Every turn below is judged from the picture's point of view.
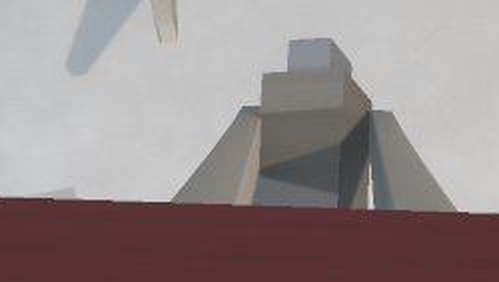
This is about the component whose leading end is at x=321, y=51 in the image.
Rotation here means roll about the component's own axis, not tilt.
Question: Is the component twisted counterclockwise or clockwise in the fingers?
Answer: counterclockwise
